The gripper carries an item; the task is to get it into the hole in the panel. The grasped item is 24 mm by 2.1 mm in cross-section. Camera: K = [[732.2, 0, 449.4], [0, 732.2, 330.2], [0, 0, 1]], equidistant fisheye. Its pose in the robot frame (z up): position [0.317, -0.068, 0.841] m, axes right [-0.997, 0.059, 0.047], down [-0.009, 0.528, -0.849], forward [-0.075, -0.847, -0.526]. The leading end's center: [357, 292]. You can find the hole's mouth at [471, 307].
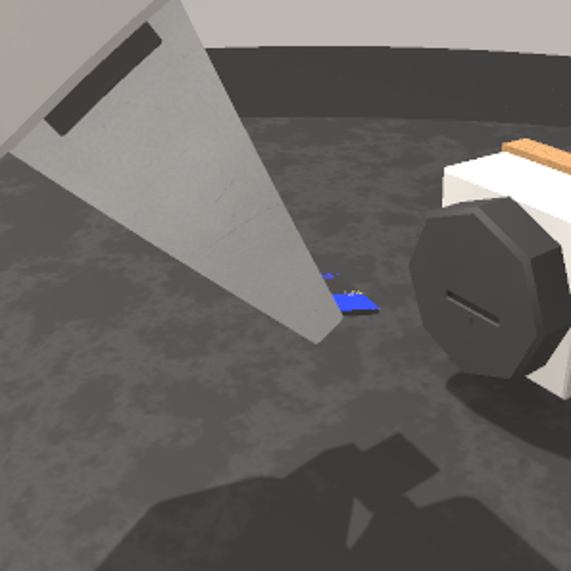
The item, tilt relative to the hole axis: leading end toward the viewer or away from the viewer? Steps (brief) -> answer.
Leading end at [357, 292]
10 mm back along its center line: [331, 294]
If it were straight, that would be at [331, 303]
The difference has a component of 1.9 px toward the viewer
At about 1.64 px/mm, that's 1.9 / 1.64 = 1.2 mm
Its rear end leans asin(1.2 / 10) = 7° that way, so its leading end points away from the viewer
=> away
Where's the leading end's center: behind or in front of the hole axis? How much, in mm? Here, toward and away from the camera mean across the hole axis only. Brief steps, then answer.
Leading end at [357, 292], hole at [471, 307]
Gap along the axis ≈ 38.2 mm
Pushed straight in, it lands at [446, 258]
Its miss has a component of 4.3 px away from the viewer
Scale that way ≈ 1.86 px/mm
Offset = 4.3 / 1.86 = 2.3 mm
=> 2.3 mm behind
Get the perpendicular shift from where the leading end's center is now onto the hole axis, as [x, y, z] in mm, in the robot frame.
[-8.5, 10.0, -13.4]
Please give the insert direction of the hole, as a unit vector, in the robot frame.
[-0.76, -0.65, 0.00]
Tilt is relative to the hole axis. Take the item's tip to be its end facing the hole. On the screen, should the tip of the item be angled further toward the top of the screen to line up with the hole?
Yes
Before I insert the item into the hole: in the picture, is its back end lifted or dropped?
Lifted
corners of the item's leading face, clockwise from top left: [338, 272], [380, 308], [378, 314], [337, 278]
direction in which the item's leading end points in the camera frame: [0.72, -0.07, 0.69]
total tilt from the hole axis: 16°
